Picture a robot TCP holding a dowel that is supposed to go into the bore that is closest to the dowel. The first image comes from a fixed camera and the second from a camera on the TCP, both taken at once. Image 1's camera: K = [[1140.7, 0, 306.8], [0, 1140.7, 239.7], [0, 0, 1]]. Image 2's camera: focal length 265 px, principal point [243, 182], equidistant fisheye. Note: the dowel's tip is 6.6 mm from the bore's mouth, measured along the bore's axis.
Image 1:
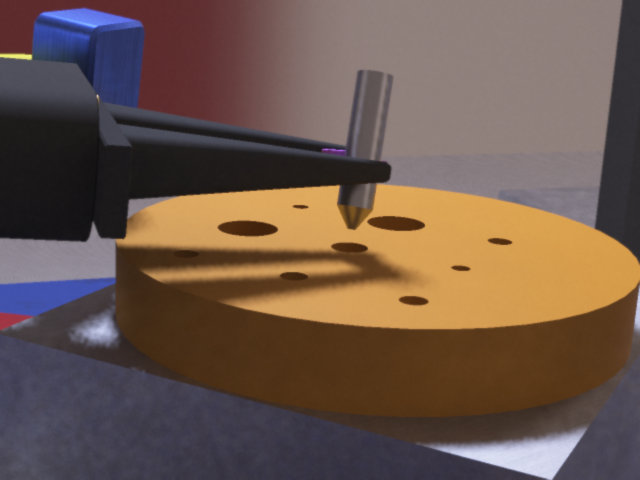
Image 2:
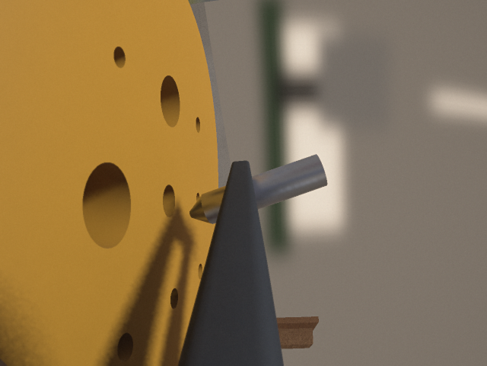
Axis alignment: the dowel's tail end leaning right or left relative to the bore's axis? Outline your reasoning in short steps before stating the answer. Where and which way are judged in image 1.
Tip at [351, 229]
30 mm back along its center line: [367, 122]
If it were straight, that would be at [358, 122]
The difference has a component of 10.0 px right
At about 3.66 px/mm, that's 10.0 / 3.66 = 2.7 mm
Its tail end leans asin(2.7 / 30) = 5° that way, so its tip points left
So: Right

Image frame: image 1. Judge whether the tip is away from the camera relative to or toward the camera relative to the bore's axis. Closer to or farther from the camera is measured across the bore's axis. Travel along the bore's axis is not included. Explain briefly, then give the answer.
Image 1: tip at [351, 229], bore at [349, 247]
Image 2: tip at [191, 214], bore at [169, 200]
Let g be the gap along the axis, d the offset away from image 1's camera, and s the offset to the right in image 1
s ≈ 0.2 mm
In image 1 it looks 5.0 mm out along the axis: 0.96 g + 0.27 d = 5.0
In image 2 it looks 4.4 mm across the axis (down is positive): -0.9 d - 0.44 s = 4.4
Solving: g = 6.6 mm, d = -5.0 mm
So: Toward

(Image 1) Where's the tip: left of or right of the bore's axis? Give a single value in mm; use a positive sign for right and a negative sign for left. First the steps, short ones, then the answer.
Tip at [351, 229], bore at [349, 247]
Gap along the axis ≈ 6.6 mm
Pushed straight in, it lands at [350, 252]
Its miss has a component of 0.8 px right
Scale that way ≈ 3.57 px/mm
Offset = 0.8 / 3.57 = 0.2 mm
So: 0.2

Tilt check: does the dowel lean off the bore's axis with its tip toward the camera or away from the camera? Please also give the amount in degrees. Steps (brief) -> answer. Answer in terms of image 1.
If it were straight, the dowel would be seen about 75° from end-on
It's seen about 92° from end-on
Its tail end leans 92 - 75 = 17° away from the camera, so its tip points toward the camera
So: 17 deg toward
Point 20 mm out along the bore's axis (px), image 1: [353, 178]
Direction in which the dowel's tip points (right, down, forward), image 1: [-0.15, 0.99, -0.03]
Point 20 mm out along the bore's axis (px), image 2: [230, 200]
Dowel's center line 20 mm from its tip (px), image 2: [248, 194]
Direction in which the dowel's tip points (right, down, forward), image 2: [-0.94, 0.33, 0.14]
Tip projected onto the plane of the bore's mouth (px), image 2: [172, 214]

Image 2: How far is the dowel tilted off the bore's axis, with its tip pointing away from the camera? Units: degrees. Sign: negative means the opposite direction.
3

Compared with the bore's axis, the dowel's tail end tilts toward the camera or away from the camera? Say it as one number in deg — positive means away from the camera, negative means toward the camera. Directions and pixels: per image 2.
-3

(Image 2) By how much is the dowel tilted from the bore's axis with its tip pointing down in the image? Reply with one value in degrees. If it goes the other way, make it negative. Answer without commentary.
18

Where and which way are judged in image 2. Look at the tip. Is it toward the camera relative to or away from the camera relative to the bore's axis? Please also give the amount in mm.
2.5 mm away

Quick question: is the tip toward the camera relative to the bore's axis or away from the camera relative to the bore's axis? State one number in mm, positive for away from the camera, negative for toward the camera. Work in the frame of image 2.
2.5

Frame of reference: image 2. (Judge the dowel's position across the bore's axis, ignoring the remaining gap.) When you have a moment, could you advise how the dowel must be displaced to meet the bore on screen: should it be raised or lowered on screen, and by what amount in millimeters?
Raised, 4.3 mm

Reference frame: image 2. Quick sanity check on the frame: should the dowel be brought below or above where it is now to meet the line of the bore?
Above
